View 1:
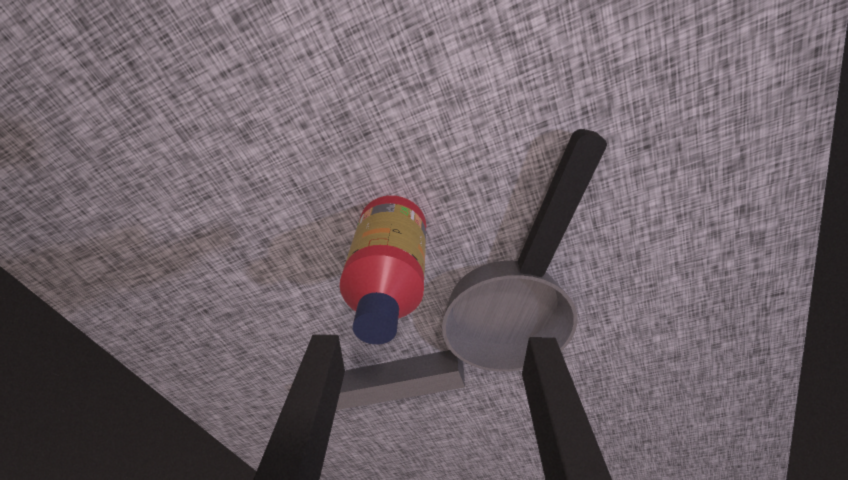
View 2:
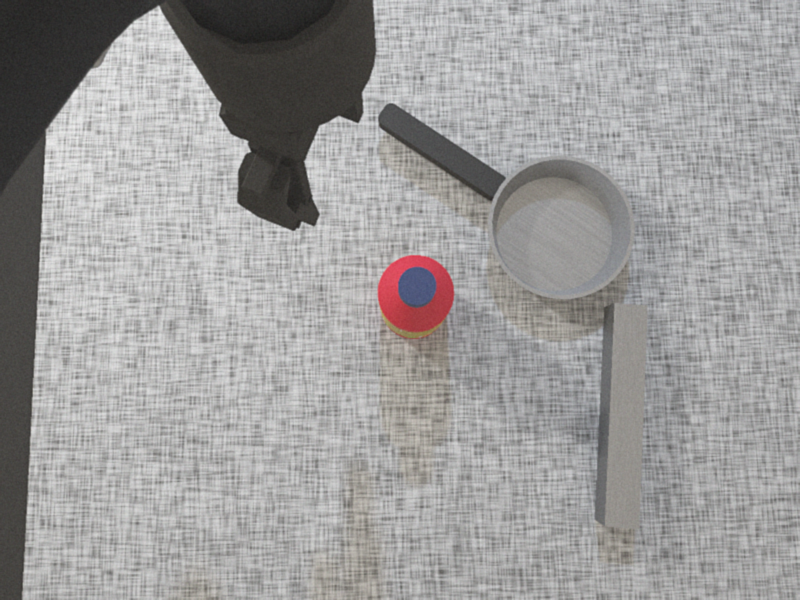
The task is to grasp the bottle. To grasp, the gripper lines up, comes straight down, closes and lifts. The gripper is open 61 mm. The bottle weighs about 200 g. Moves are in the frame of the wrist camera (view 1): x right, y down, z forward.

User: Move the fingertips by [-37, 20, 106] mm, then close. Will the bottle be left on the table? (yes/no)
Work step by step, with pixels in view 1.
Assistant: Open fingertips: [318, 335] and [418, 337]
Their height above the table: 136 mm
Way in: clear.
Between the pads: nothing. They close 9 mm short of it.
Answer: yes
